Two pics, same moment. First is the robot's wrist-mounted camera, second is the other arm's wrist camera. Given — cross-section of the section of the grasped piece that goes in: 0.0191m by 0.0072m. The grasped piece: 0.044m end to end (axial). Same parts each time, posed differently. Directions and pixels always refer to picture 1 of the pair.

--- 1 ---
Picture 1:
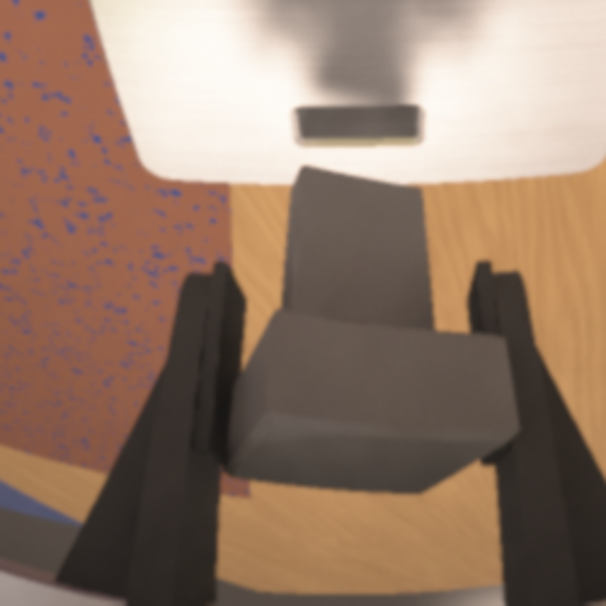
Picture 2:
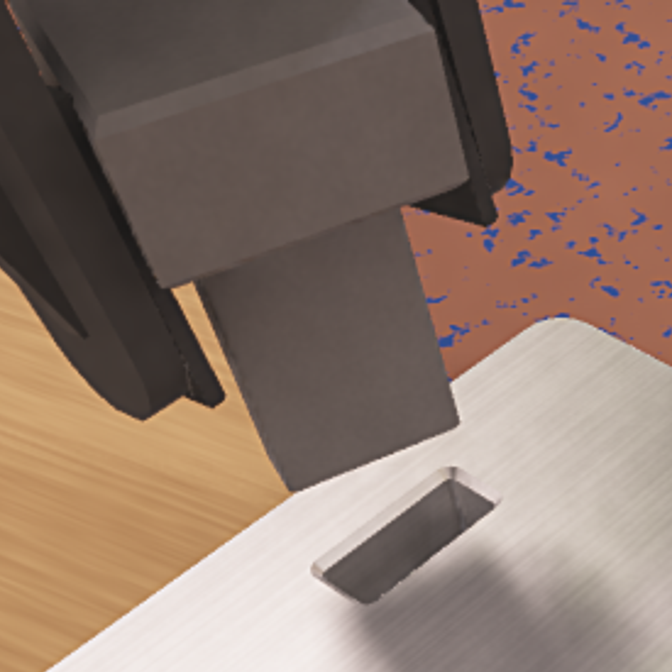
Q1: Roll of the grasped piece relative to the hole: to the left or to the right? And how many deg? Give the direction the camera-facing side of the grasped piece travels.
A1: right, 20 degrees
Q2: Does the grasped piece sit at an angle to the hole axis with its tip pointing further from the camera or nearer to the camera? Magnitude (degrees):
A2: 0 degrees
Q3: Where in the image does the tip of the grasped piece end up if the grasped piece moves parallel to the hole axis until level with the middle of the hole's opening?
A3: [357, 138]

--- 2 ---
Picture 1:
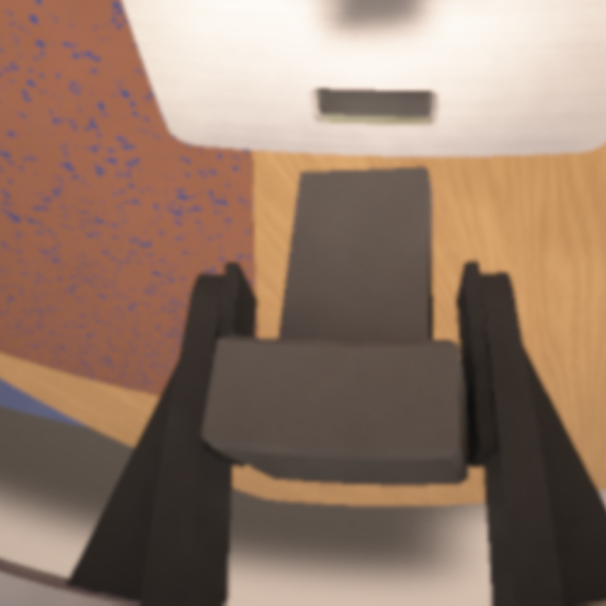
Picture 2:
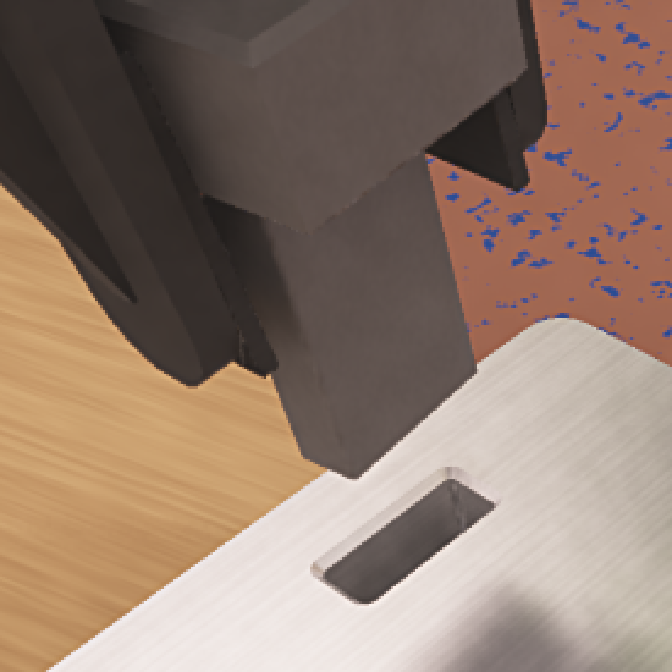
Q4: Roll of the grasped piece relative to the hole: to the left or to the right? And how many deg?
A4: left, 7 degrees
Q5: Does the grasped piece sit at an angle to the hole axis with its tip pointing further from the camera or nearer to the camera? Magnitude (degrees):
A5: 0 degrees
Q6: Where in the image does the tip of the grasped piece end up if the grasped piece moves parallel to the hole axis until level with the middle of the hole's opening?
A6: [371, 94]

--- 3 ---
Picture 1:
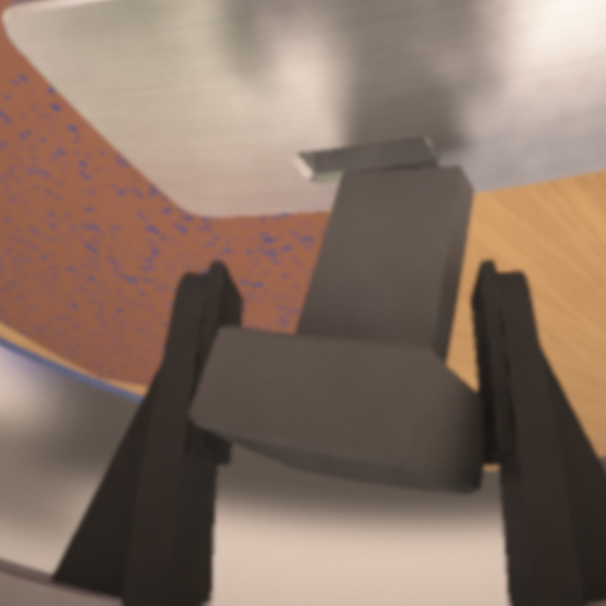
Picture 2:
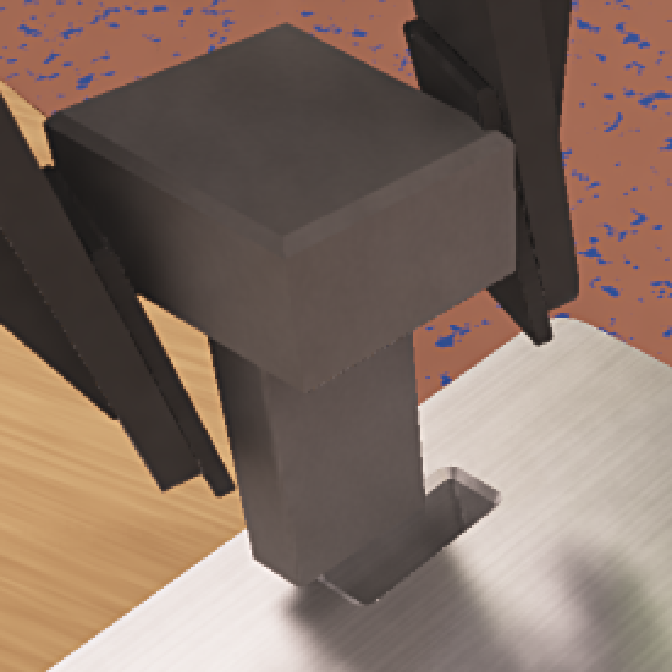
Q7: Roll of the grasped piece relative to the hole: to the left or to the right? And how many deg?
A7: left, 4 degrees
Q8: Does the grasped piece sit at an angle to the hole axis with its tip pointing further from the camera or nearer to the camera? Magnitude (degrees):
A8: further, 2 degrees
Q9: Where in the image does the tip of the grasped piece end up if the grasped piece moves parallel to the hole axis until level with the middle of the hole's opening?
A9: [408, 169]

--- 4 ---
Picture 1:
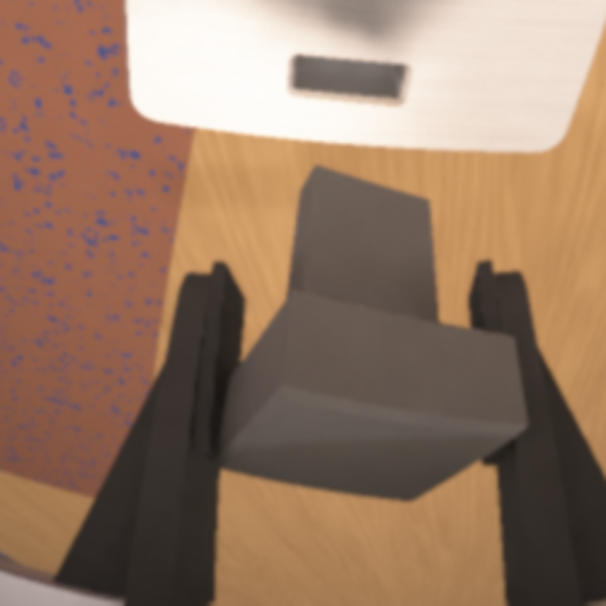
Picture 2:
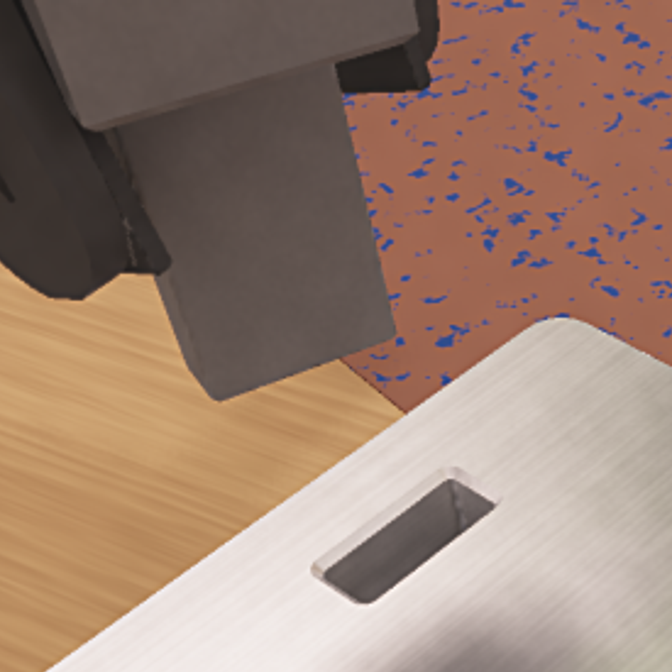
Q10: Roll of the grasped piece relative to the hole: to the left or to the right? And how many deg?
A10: right, 16 degrees
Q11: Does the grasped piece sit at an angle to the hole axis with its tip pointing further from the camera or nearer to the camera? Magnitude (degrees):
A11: further, 1 degree
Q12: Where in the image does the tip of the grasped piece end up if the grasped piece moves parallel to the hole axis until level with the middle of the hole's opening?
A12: [360, 104]

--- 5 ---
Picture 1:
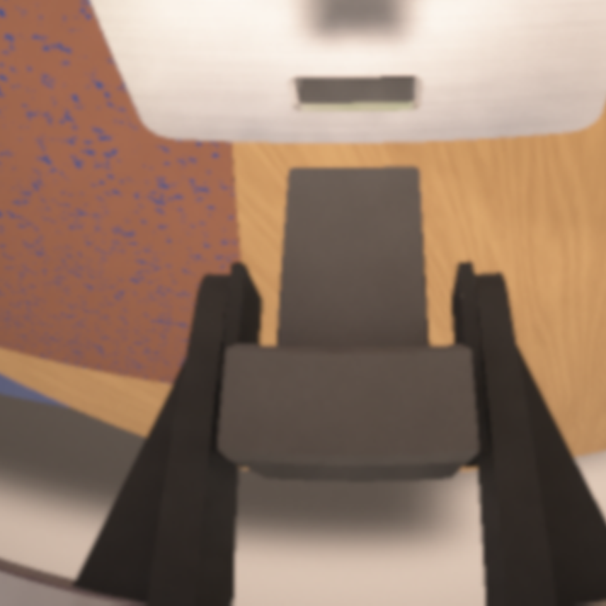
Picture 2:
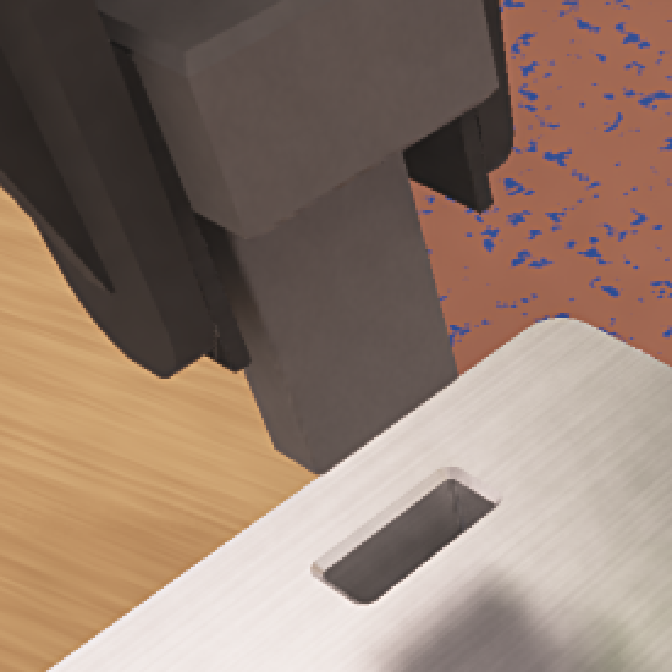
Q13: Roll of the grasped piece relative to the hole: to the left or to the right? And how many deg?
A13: 0 degrees
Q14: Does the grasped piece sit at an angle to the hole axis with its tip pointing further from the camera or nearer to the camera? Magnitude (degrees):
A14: 0 degrees
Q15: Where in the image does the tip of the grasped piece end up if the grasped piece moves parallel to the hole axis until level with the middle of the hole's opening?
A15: [355, 94]
